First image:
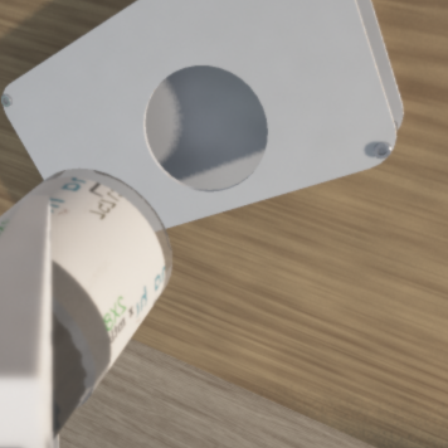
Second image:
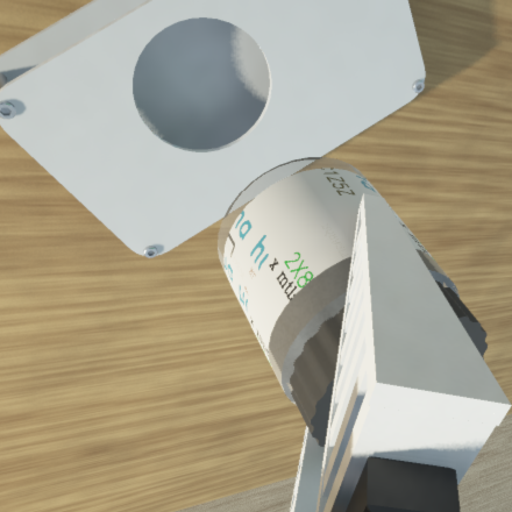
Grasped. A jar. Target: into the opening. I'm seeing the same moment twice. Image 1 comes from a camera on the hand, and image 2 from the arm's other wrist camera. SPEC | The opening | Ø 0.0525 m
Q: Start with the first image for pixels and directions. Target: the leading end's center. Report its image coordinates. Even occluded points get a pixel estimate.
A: (99, 241)
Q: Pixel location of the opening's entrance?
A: (202, 132)
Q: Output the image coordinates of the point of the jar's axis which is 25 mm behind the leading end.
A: (58, 286)
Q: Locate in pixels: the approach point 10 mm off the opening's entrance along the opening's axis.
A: (193, 142)
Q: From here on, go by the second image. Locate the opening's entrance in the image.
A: (205, 90)
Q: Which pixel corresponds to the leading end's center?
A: (298, 227)
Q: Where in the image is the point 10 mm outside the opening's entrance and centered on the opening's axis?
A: (213, 102)
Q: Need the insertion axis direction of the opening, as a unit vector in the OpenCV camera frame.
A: [-0.47, -0.68, 0.57]
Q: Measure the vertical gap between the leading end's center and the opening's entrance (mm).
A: 88.2 mm
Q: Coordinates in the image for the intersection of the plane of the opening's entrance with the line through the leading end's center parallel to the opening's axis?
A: (209, 90)
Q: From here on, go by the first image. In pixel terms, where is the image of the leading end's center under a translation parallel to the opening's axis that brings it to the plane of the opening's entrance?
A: (199, 131)
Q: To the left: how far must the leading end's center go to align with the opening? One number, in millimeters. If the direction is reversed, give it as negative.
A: -1.2
